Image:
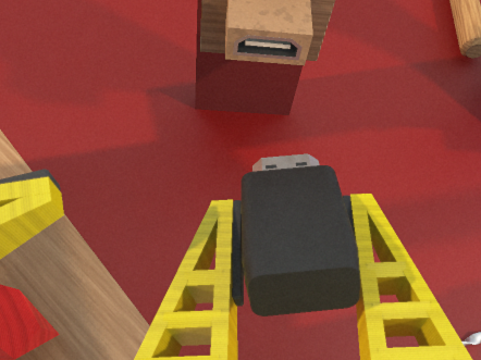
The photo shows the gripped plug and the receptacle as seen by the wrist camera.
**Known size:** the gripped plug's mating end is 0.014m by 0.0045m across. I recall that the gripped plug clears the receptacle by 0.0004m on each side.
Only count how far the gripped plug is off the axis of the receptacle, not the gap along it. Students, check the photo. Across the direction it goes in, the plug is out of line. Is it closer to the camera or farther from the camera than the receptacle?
Closer
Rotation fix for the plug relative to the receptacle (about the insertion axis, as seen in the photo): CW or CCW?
CW
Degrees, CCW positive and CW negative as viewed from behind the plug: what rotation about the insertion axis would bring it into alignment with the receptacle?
-11°
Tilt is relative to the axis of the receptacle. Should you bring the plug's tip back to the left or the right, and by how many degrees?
The right, 3°
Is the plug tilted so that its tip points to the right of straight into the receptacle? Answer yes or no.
no
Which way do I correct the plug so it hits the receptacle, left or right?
left
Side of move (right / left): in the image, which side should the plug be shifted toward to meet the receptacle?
Left
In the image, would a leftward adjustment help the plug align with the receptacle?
Yes
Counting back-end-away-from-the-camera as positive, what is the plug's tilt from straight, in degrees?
-29 degrees
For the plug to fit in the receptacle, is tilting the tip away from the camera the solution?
No
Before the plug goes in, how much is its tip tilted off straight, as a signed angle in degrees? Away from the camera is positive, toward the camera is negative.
+29°
